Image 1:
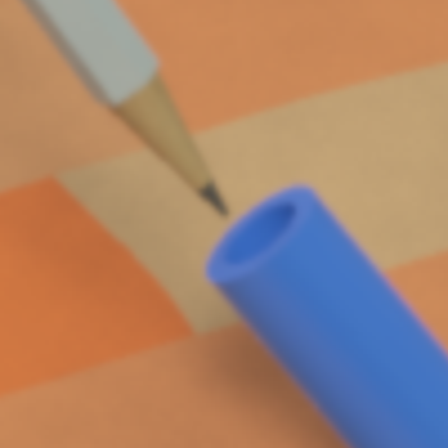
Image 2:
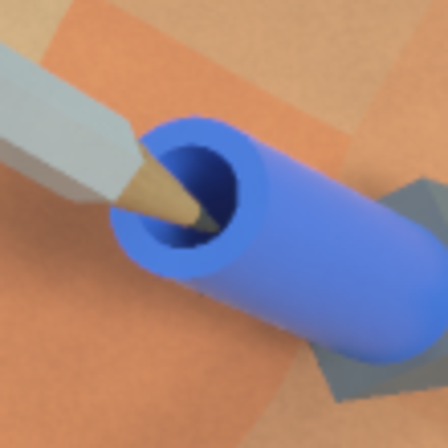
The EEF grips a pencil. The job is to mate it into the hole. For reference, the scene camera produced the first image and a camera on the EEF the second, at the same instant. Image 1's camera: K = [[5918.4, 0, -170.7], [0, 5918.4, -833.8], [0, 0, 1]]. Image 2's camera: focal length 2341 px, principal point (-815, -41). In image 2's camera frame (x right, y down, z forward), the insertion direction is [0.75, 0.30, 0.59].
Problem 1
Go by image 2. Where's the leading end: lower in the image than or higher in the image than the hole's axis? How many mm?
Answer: lower, 1.4 mm
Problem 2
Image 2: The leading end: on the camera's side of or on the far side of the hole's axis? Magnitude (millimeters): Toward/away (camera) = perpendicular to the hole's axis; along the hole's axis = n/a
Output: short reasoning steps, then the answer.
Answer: Image 2: leading end at (214, 228), hole at (187, 196)
Image 1: leading end at (226, 215), hole at (260, 233)
Let g be the gap along the axis, d the offset away from image 2's camera, and s the offset downward in image 2
s ≈ 1.4 mm
In image 2 it looks -3.0 mm out along the axis: 0.51 g + 0.86 d - 0.01 s = -3.0
In image 1 it looks 3.6 mm out along the axis: 0.94 g + 0.35 d = 3.6
Solving: g = 6.6 mm, d = -7.4 mm
=> camera's side, 7.4 mm
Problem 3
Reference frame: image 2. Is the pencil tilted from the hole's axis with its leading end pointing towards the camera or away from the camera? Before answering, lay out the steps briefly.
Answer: If it were straight, the pencil would be seen about 30° from end-on
It's seen about 34° from end-on
Its tail end leans 34 - 30 = 4° away from the camera, so its leading end points towards the camera
=> towards
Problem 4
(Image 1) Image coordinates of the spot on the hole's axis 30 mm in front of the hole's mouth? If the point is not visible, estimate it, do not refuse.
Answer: (87, 25)
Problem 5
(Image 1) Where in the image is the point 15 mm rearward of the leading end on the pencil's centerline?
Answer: (143, 103)
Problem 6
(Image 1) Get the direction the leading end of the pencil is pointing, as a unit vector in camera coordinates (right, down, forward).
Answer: [0.59, 0.80, 0.11]
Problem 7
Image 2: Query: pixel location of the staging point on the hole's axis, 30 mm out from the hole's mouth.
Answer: (0, 106)
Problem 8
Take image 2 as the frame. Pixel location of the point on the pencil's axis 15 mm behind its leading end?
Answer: (116, 170)
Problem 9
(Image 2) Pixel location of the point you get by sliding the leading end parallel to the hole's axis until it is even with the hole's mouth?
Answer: (252, 246)
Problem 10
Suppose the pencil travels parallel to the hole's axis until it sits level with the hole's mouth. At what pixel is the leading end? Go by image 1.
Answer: (265, 262)
